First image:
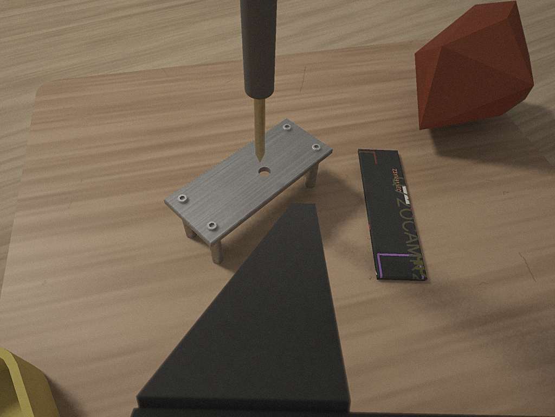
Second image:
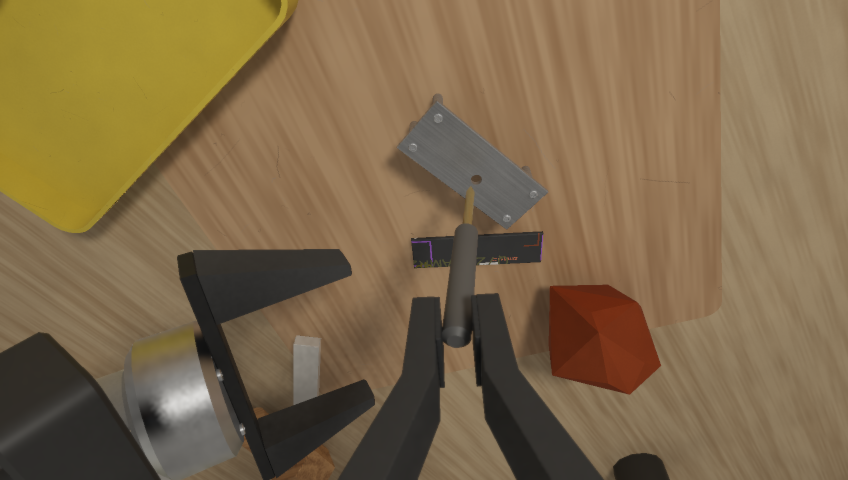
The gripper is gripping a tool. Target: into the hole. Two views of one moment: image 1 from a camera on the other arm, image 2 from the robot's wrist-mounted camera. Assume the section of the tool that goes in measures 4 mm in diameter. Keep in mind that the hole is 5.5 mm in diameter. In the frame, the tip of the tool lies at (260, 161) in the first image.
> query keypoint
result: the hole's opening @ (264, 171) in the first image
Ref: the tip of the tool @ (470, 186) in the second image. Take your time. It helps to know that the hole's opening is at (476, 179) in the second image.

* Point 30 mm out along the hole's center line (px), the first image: (265, 117)
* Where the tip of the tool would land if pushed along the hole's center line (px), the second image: (469, 176)
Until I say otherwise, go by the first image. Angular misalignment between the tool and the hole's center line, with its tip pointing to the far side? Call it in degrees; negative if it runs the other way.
6.3
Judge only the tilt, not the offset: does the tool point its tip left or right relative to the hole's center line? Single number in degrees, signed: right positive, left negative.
0.4
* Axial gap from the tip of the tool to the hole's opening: 9.7 mm
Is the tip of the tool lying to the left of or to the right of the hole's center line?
Left
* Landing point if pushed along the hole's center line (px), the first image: (260, 177)
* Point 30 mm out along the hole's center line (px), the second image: (481, 212)
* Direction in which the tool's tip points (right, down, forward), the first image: [-0.03, 0.50, 0.87]
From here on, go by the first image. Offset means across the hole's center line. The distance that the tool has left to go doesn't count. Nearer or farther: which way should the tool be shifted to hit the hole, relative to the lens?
Farther
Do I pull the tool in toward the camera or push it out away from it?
Push it out away from the camera, 3.2 mm.
